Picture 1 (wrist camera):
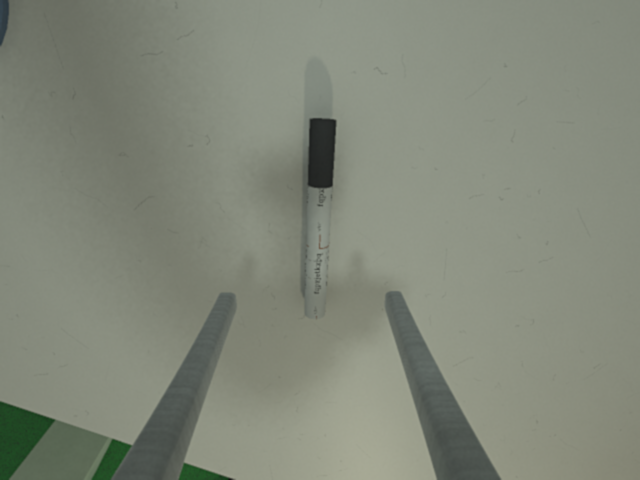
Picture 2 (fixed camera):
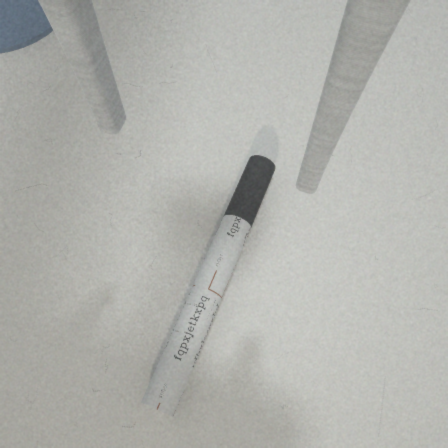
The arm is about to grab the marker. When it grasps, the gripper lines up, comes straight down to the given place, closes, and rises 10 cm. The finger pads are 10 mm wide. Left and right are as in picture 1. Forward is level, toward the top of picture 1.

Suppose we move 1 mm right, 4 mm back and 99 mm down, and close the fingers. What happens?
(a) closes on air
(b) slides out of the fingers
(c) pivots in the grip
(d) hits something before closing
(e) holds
e

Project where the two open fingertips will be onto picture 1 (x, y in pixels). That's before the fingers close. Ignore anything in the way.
(269, 222) and (358, 222)

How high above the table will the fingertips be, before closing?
6 mm

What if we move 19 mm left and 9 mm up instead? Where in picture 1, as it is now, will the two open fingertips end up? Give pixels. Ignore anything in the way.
(181, 314) and (339, 313)

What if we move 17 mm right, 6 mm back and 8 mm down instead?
(280, 302) and (418, 301)
